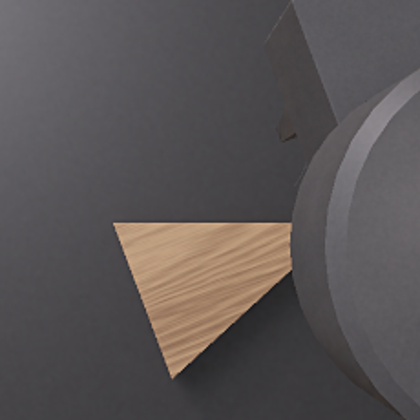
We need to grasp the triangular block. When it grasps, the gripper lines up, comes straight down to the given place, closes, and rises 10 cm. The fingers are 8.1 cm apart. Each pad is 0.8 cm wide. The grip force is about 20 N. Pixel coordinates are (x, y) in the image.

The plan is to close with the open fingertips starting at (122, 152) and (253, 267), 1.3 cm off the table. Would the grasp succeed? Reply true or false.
false
